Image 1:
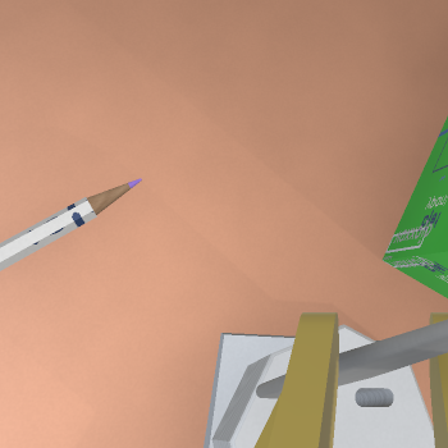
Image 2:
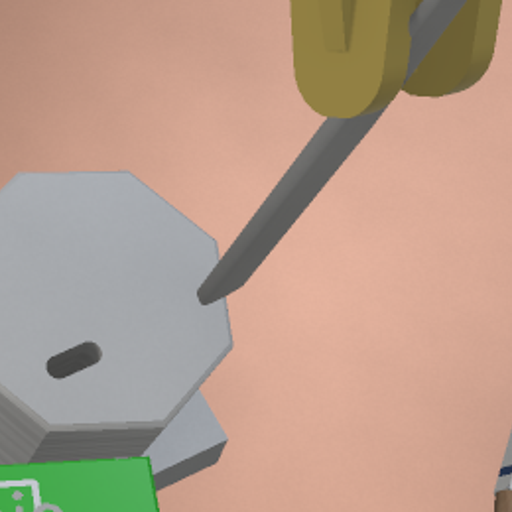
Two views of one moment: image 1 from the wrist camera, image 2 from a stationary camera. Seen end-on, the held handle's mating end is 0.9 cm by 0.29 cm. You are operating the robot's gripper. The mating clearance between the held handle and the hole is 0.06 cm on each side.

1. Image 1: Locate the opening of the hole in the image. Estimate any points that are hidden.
(374, 397)
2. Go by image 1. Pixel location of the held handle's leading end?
(272, 392)
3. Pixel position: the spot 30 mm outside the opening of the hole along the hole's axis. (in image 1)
(422, 391)
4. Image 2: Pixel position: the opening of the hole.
(74, 360)
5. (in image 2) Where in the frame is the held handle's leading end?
(213, 296)
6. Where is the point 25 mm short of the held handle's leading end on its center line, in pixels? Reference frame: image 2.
(263, 232)
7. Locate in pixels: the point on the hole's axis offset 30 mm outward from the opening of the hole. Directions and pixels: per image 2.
(120, 283)
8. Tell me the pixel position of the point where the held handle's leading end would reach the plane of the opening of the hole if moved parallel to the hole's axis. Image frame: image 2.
(208, 303)
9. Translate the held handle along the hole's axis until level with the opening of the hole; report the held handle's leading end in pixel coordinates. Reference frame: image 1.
(269, 392)
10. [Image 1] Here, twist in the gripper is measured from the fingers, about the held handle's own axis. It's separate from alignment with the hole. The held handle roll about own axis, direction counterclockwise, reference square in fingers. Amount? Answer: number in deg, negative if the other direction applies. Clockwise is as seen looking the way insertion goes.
0
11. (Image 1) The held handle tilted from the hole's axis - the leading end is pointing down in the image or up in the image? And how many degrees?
1° down
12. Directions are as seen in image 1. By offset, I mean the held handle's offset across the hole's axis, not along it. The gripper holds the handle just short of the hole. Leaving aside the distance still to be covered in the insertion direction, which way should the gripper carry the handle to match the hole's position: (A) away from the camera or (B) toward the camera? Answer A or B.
A
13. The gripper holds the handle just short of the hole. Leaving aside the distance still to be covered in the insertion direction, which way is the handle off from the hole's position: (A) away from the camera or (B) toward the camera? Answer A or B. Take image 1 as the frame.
B
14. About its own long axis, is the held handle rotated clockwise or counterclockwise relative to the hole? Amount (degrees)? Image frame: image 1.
0°
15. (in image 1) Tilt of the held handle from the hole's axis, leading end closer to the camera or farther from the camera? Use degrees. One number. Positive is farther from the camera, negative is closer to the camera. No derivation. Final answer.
-1
